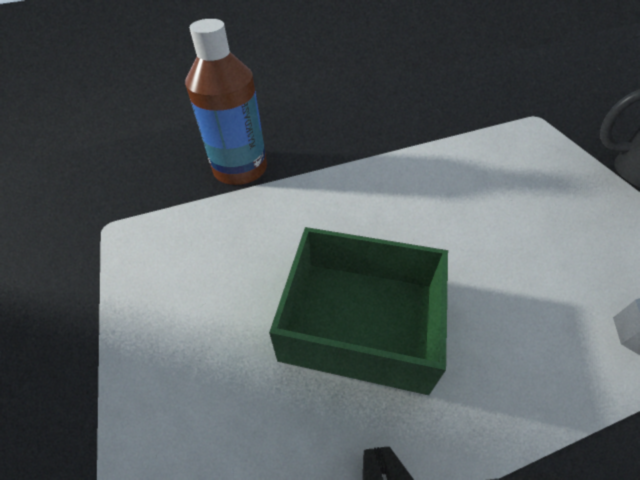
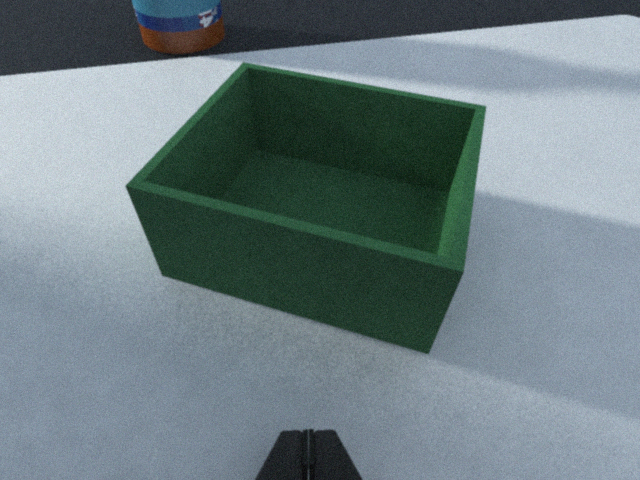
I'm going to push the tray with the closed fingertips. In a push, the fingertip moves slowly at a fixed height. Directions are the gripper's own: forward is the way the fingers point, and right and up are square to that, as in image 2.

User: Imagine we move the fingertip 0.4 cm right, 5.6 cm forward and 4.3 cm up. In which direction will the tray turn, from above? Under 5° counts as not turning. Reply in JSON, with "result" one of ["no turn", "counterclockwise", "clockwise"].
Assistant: {"result": "no turn"}

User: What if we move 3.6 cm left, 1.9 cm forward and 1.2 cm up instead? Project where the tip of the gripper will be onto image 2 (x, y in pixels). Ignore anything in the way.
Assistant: [203, 374]
